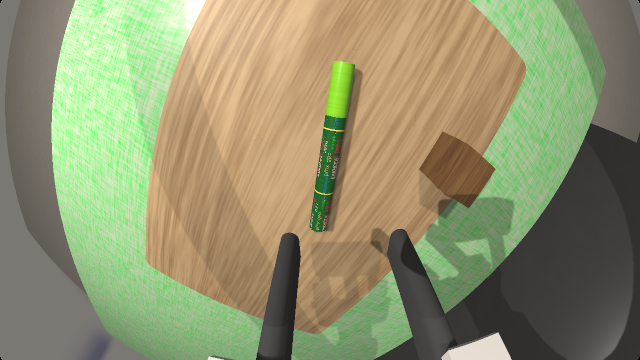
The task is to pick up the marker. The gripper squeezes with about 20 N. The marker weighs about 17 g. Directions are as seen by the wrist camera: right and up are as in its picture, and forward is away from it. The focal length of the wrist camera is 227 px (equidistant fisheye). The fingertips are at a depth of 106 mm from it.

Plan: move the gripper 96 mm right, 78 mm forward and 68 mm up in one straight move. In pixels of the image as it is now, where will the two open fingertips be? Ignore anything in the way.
(419, 138) and (458, 140)

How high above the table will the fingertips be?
-5 mm

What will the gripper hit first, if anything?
The wooden cube

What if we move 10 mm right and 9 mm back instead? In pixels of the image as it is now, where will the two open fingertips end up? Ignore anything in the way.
(321, 252) and (414, 246)

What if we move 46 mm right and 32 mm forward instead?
(377, 230) and (437, 226)

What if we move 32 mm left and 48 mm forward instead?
(261, 225) and (322, 225)
